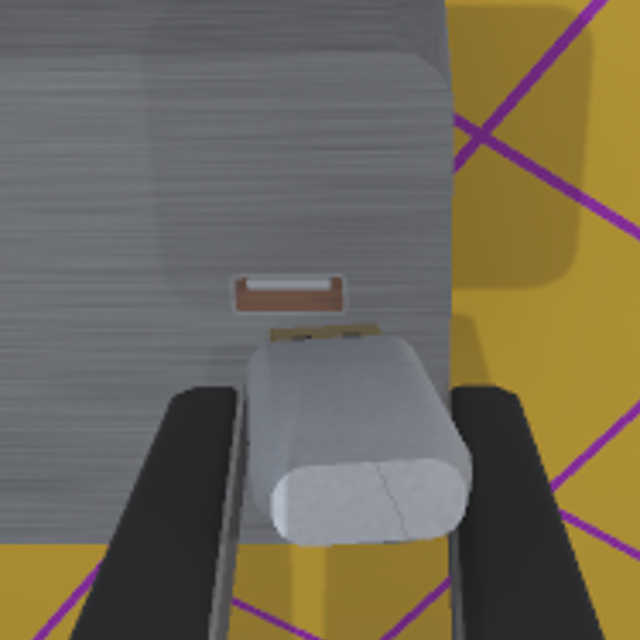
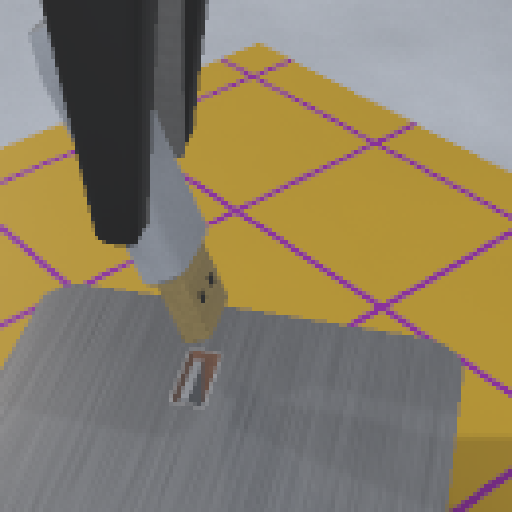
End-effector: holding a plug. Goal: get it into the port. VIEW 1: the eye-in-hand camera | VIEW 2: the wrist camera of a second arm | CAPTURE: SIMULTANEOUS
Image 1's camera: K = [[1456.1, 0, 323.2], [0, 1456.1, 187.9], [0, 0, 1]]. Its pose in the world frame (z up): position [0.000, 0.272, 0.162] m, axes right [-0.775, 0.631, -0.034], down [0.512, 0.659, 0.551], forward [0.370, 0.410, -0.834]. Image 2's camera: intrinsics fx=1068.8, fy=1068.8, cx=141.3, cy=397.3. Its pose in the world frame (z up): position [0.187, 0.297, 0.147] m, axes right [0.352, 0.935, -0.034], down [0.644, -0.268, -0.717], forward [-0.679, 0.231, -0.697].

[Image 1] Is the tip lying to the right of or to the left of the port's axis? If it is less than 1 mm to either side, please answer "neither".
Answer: right
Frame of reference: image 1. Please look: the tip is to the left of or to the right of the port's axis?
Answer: right
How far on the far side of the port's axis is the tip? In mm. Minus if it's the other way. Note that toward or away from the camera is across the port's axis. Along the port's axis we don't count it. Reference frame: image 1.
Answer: 0.3
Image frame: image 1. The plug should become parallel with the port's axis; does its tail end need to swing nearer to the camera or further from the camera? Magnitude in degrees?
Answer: further, 27°
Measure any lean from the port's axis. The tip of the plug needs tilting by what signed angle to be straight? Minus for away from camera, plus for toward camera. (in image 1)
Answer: +27°
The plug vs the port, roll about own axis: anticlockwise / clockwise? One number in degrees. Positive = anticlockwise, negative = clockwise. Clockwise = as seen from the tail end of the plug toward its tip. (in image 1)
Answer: 0
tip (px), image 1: x=324, y=345
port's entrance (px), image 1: x=288, y=294
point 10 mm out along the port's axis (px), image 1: x=283, y=350
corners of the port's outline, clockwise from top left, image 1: x=233, y=277, x=342, y=276, x=343, y=311, x=236, y=311
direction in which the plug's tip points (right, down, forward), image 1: [-0.07, -0.12, 0.99]
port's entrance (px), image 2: x=196, y=377
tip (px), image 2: x=207, y=321
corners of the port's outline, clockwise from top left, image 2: x=191, y=349, x=220, y=354, x=202, y=406, x=171, y=400
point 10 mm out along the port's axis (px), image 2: x=196, y=329
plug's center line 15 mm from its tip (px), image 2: x=169, y=239
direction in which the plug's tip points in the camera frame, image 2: [0.42, 0.79, 0.45]
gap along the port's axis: 8.3 mm
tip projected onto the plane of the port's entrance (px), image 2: x=207, y=360
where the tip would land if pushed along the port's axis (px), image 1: x=326, y=299
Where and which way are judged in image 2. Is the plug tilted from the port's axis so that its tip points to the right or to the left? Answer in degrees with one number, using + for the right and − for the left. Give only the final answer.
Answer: 24
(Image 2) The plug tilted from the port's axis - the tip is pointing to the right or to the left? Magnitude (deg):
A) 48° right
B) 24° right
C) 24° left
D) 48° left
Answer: B
